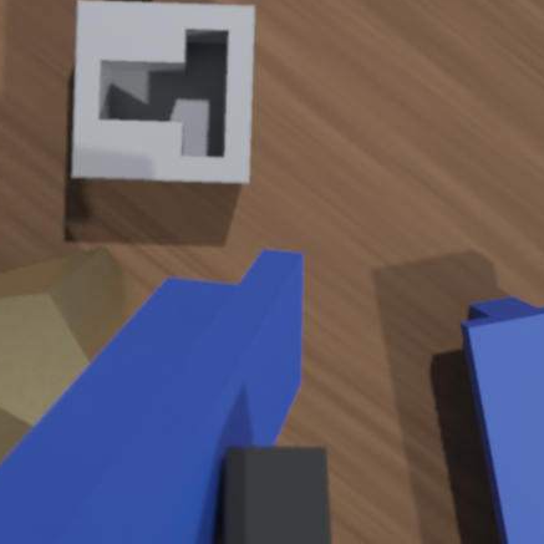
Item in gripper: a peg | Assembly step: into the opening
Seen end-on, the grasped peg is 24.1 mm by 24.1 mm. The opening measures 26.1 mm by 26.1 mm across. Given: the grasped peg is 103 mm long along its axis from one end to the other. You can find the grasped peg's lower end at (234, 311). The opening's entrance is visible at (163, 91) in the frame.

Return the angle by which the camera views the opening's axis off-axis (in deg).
4
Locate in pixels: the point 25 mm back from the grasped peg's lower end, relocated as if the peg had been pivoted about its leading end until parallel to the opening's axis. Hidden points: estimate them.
(239, 338)
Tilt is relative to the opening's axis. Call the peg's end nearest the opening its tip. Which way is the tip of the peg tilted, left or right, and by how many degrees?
Right, 17 degrees
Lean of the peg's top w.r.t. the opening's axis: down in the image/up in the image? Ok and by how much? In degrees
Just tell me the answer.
14° down
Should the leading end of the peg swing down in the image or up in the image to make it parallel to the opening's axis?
Down
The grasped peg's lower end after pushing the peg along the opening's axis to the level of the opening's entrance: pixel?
(228, 287)
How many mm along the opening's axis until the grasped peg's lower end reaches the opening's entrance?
Unclear when looking along the axis: probably 14 to 35 mm. A side view would help.
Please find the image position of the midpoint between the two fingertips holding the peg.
(107, 464)
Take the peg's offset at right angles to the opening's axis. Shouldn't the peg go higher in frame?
Yes
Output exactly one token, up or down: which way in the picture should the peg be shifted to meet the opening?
up
